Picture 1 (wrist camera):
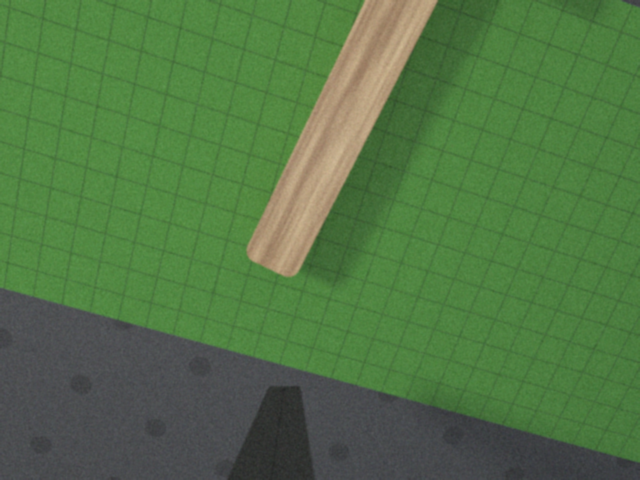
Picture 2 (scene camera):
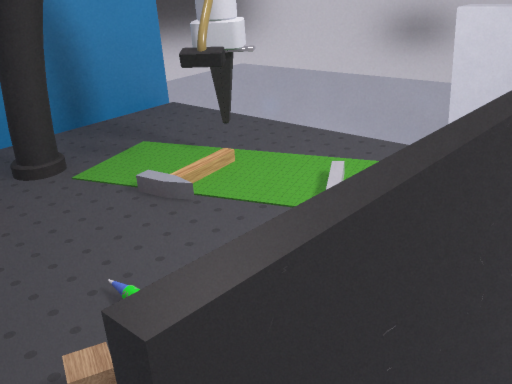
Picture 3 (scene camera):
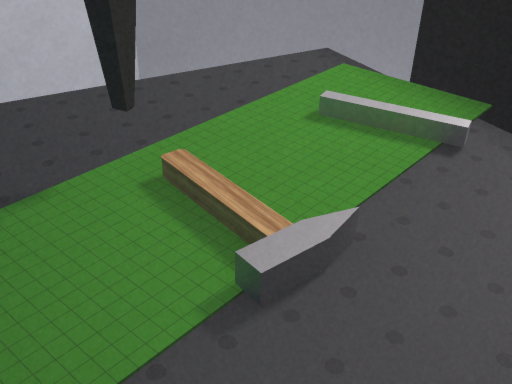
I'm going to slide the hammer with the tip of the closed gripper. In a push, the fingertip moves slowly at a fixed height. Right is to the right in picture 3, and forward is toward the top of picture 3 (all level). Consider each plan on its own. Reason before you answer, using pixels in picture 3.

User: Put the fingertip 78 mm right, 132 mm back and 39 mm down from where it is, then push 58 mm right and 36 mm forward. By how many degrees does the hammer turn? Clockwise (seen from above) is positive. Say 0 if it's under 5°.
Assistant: Center of mass: [288, 247]
Path: [206, 244] to [290, 215]
Looking along the push, its line passes 27 mm left of the center of mass.
Pushing on the left turns it clockwise.
Answer: 45

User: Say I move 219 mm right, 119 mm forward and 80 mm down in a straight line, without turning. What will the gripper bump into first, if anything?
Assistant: Path of the gripper's tip: [123, 108] to [353, 136]
Height above the table: 55 mm to -25 mm
After 181 mm, a finger hits the table at [300, 130].
Answer: The table
